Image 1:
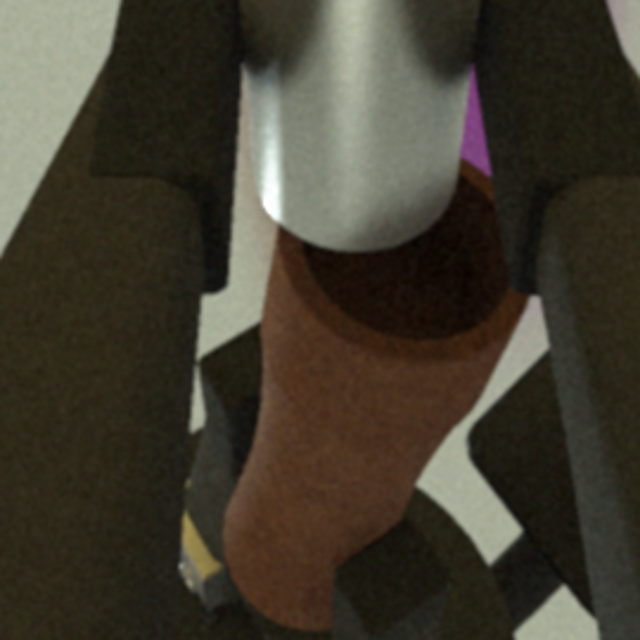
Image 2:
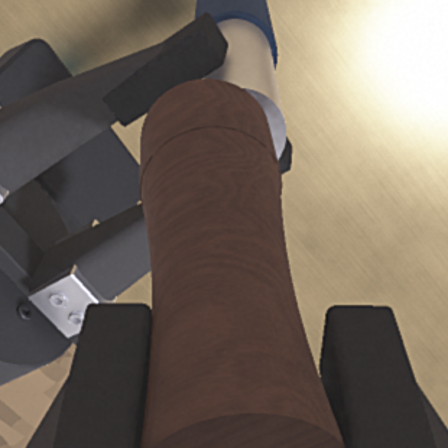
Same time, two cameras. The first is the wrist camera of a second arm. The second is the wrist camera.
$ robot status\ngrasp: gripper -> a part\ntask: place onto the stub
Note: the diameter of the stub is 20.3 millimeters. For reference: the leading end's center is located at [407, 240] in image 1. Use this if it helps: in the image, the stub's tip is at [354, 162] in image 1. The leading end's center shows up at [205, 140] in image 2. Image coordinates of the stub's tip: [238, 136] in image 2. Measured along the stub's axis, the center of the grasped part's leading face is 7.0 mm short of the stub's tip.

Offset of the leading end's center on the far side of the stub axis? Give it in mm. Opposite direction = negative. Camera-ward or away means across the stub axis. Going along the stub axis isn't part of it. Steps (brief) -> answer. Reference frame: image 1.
Image 1: leading end at [407, 240], stub at [354, 162]
Image 2: leading end at [205, 140], stub at [238, 136]
Let g be the gap along the axis, d the offset away from image 1's camera, and s the offset to the right in image 1
s ≈ 5.7 mm
In image 1 it looks 7.6 mm out along the axis: 0.59 g - 0.81 d + 0.03 s = 7.6
In image 2 it looks -6.6 mm across the axis (right is positive): 0.82 d - 0.57 s = -6.6
Solving: g = 7.0 mm, d = -4.1 mm
Final answer: -4.1

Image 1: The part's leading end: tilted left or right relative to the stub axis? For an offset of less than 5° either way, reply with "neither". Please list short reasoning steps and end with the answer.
Leading end at [407, 240]
50 mm back along its center line: [337, 449]
If it were straight, that would be at [389, 449]
The difference has a component of 52.2 px left
At about 7.7 px/mm, that's 52.2 / 7.7 = 6.8 mm
Its tail end leans asin(6.8 / 50) = 8° that way, so its leading end points right
Final answer: Right

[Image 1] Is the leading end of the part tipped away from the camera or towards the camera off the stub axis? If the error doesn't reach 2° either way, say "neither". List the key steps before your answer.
Leading end at [407, 240]
50 mm back along its center line: [337, 449]
If it were straight, that would be at [389, 449]
The difference has a component of 6.7 px towards the camera
At about 7.6 px/mm, that's 6.7 / 7.6 = 0.9 mm
Its tail end leans asin(0.9 / 50) = 1° that way, so its leading end points away from the camera
Final answer: neither
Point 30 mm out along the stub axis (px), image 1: [350, 313]
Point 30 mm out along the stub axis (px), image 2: [241, 201]
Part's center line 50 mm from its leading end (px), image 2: [223, 305]
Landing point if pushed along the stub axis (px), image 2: [205, 127]
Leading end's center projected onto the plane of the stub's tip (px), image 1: [410, 201]
